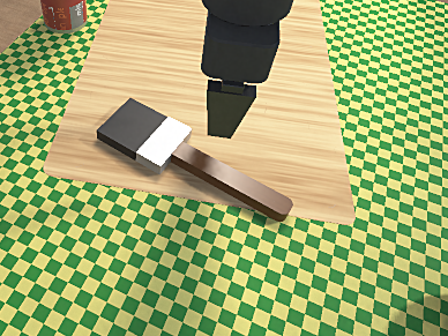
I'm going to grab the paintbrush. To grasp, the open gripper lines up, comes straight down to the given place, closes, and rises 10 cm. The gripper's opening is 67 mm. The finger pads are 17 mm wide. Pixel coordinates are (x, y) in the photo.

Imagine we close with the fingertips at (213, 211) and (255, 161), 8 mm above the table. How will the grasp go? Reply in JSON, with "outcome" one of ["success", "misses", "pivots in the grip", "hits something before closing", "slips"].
{"outcome": "success"}
